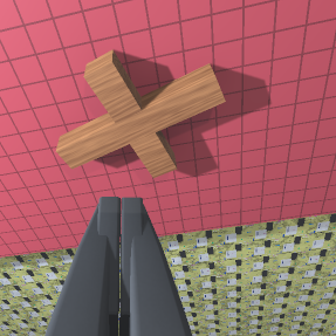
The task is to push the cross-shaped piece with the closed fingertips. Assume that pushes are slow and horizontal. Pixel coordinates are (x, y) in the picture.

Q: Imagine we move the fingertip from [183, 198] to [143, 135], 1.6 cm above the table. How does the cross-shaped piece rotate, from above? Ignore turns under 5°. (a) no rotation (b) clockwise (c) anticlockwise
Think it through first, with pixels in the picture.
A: In the picture, it goes mostly up.
The center of mass is at [135, 120].
The push's line passes through the center of mass.
Pushing up, through the center of mass, slides it with almost no turn.
Answer: a
